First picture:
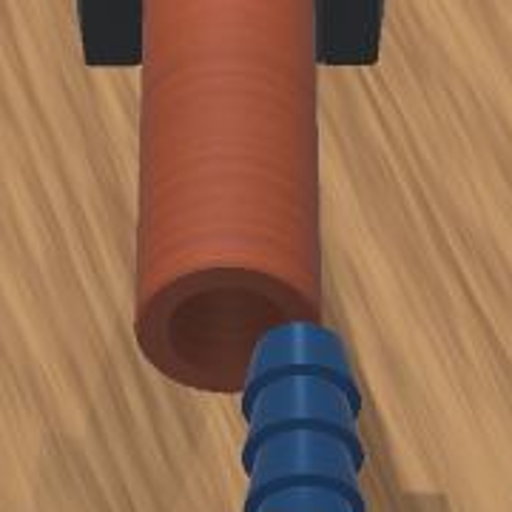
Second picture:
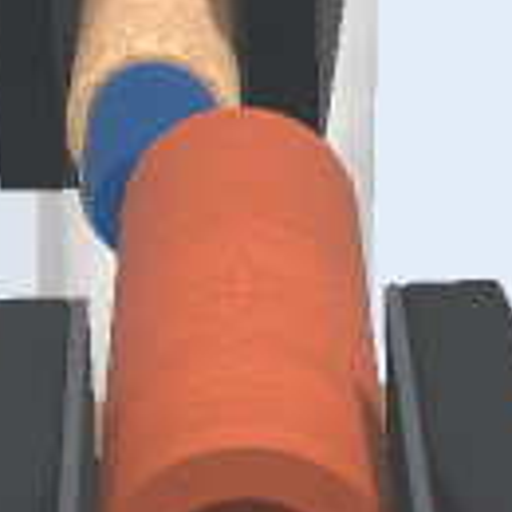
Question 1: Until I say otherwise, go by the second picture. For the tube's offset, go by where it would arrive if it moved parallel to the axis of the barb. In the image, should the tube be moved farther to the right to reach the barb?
No
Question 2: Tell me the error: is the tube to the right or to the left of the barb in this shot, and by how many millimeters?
To the right, 4.6 millimeters
